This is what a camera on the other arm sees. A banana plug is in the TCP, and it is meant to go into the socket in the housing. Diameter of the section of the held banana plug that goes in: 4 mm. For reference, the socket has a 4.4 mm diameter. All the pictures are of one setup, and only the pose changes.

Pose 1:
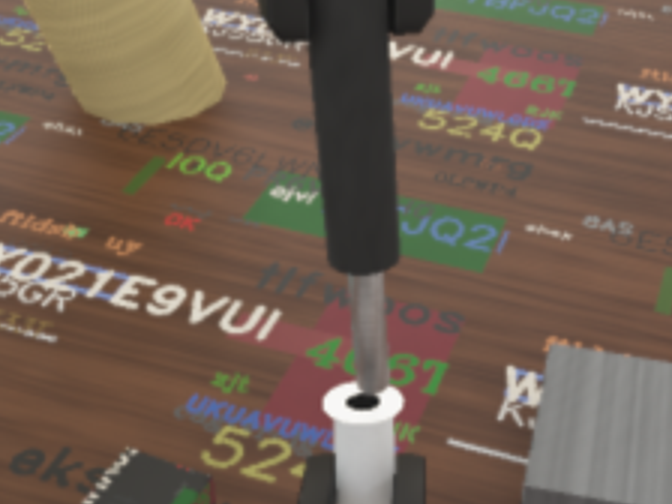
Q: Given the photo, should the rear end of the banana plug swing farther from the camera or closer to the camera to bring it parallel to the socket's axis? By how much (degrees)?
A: Farther, 7°
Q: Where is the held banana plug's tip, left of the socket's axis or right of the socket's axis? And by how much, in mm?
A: Right, 1.3 mm
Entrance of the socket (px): (363, 402)
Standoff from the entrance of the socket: 2.6 mm

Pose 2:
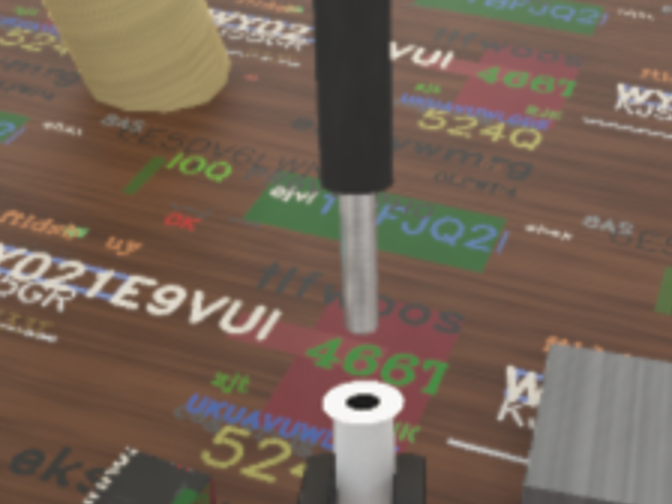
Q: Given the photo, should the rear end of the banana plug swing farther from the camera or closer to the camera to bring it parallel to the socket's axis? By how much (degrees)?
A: 0°
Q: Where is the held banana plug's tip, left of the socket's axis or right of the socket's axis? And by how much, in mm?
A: 0.0 mm
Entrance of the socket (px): (363, 402)
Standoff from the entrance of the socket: 9.9 mm

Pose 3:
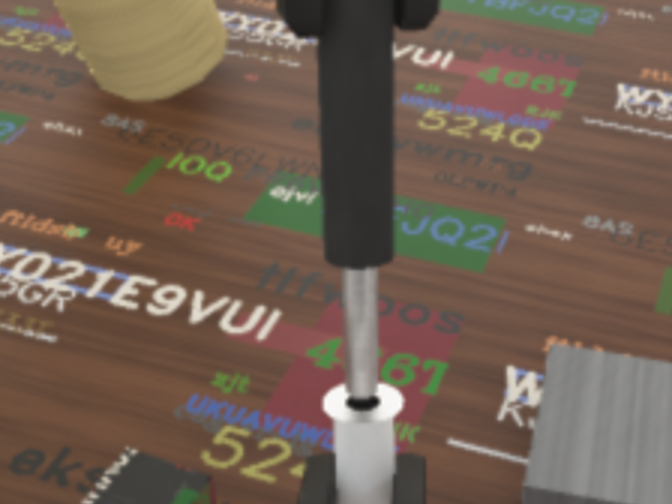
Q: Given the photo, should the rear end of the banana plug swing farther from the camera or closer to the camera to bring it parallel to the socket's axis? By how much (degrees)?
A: 0°
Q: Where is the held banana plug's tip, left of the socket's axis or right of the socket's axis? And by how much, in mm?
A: Left, 0.1 mm
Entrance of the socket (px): (363, 402)
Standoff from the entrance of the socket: 1.2 mm

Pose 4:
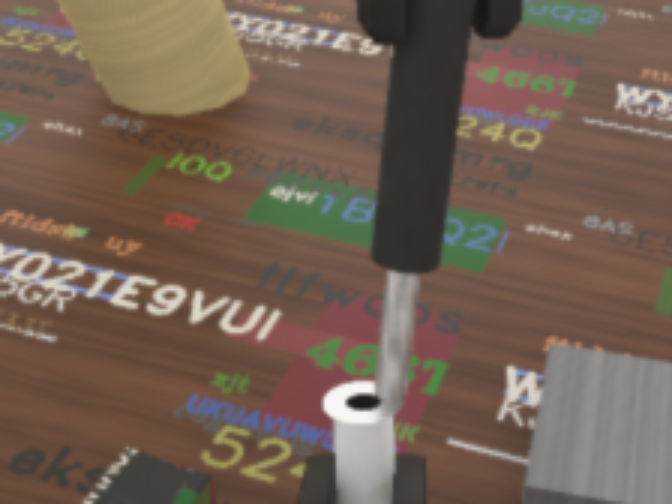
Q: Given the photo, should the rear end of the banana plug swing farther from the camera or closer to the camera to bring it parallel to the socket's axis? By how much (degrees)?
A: 0°
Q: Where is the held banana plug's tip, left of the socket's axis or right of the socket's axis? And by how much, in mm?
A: Right, 3.1 mm
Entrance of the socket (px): (363, 402)
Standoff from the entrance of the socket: 0.3 mm

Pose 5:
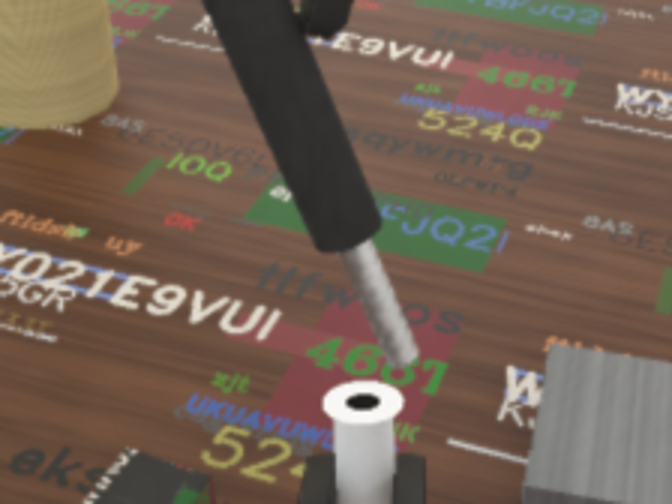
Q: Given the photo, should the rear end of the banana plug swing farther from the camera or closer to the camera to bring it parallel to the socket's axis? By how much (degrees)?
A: Farther, 6°
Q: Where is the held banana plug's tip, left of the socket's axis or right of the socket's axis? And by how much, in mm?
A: Right, 5.0 mm
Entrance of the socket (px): (363, 402)
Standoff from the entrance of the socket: 6.0 mm

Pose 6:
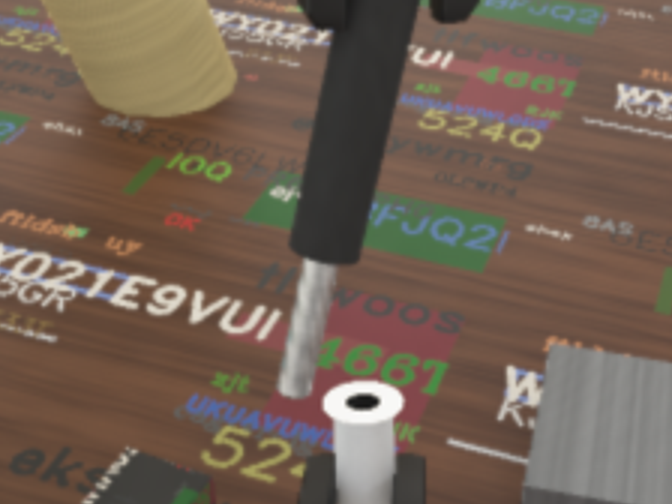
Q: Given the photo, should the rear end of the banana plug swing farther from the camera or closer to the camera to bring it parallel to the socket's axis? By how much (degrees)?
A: Closer, 3°
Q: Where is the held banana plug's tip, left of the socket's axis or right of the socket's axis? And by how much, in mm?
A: Left, 8.2 mm
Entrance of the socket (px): (363, 402)
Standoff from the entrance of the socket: 3.2 mm

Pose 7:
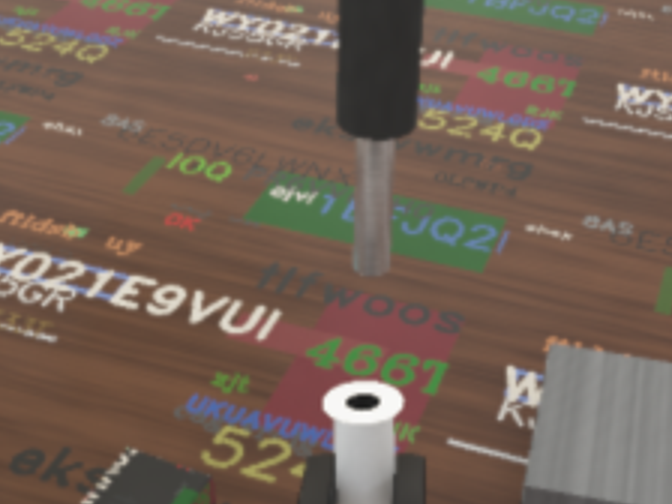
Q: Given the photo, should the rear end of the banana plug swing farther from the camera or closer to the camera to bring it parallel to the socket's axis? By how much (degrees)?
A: Farther, 11°
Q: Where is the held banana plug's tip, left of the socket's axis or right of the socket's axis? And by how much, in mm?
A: Right, 1.3 mm
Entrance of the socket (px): (363, 402)
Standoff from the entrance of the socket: 19.6 mm

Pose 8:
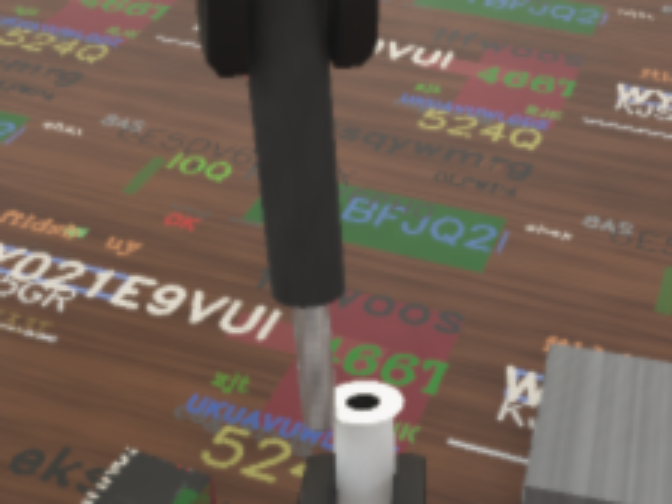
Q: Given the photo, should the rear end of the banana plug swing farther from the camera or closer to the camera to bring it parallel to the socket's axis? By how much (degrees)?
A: Farther, 4°
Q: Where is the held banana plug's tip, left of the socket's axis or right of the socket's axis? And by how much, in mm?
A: Left, 5.1 mm
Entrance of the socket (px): (363, 402)
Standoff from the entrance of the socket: 0.3 mm
